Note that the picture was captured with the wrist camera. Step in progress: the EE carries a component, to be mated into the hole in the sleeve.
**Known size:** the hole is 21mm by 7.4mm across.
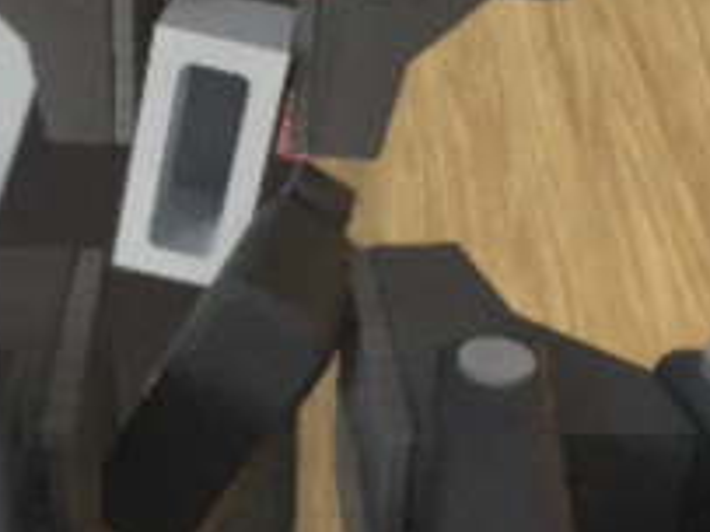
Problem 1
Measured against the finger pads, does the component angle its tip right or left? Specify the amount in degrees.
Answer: right, 13°
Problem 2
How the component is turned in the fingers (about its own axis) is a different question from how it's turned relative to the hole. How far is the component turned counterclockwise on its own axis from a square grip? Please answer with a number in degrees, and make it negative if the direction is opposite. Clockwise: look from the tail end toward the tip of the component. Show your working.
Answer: Across its tip, its midline runs from (257, 229) to (311, 263)
Square in the fingers, that would run from (253, 243) to (316, 248)
So it's rolled about 30° clockwise
Answer: -30
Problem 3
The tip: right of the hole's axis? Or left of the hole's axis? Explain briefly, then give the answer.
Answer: Tip at (284, 246), hole at (197, 164)
Gap along the axis ≈ 5.9 mm
Pushed straight in, it lands at (287, 221)
Its miss has a component of 99.8 px right
Scale that way ≈ 9.64 px/mm
Offset = 99.8 / 9.64 = 10.4 mm
Answer: right
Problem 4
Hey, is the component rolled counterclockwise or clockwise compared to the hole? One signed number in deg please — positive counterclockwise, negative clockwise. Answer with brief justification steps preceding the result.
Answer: Across its tip, its midline runs from (257, 229) to (311, 263)
Matched to the hole, that would run from (253, 237) to (315, 254)
So it's rolled about 18° clockwise
Answer: -18
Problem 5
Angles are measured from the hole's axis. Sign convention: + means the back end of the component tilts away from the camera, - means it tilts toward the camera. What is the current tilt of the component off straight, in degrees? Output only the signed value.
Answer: -2
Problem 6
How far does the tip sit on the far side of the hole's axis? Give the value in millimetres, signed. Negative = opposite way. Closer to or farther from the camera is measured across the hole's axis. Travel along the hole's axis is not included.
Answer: +4.3
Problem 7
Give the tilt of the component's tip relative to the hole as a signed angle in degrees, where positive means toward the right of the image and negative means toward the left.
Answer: +7°
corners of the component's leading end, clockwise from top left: (303, 157), (359, 192), (266, 329), (214, 296)
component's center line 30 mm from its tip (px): (218, 395)
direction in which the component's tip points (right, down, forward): [0.22, -0.34, 0.91]
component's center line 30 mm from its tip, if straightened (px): (265, 418)
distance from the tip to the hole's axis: 11.2 mm
